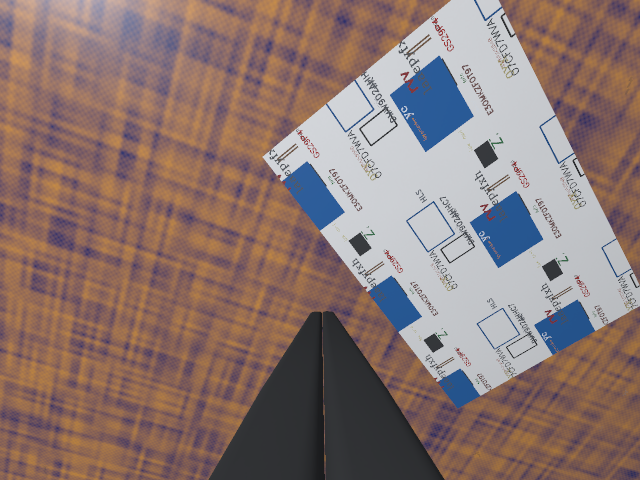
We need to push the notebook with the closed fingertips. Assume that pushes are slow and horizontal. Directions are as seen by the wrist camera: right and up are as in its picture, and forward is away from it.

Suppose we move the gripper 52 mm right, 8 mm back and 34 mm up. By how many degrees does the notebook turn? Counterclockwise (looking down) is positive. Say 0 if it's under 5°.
0

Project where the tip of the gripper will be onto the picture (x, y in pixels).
(441, 243)

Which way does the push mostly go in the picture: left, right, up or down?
right

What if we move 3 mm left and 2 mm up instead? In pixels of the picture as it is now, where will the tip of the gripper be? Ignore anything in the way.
(316, 312)
